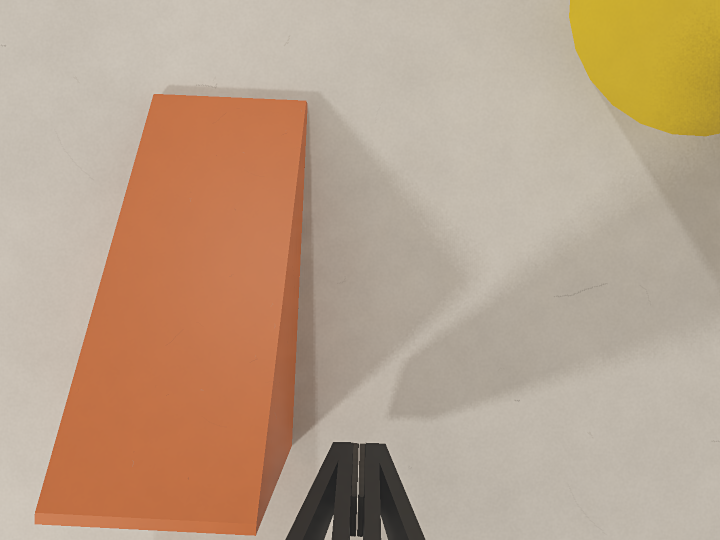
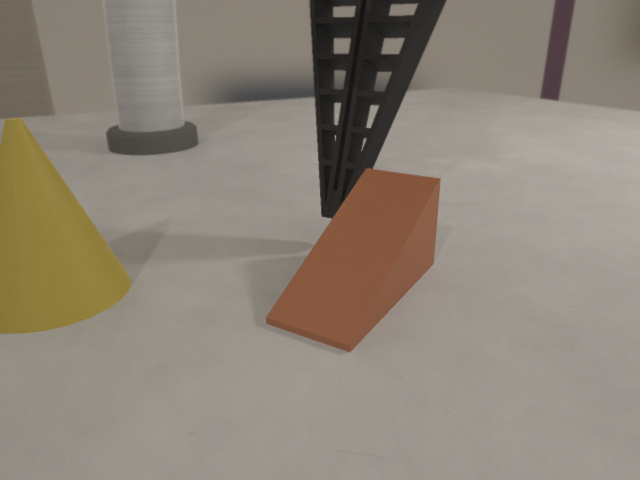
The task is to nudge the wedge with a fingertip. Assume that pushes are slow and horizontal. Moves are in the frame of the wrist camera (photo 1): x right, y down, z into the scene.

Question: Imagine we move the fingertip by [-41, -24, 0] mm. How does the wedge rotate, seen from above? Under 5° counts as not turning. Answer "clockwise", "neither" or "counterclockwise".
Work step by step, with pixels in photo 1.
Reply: The push goes from [358, 462] to [177, 355].
In photo 1, it goes mostly left.
The center of mass is at [204, 329].
The push's line passes below the center of mass.
Pushing left, below the center of mass, turns it clockwise.
Answer: clockwise

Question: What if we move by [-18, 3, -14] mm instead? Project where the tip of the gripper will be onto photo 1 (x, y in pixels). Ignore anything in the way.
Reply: [271, 502]

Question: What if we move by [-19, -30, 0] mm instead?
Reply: [276, 331]

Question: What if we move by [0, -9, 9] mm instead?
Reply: [358, 412]
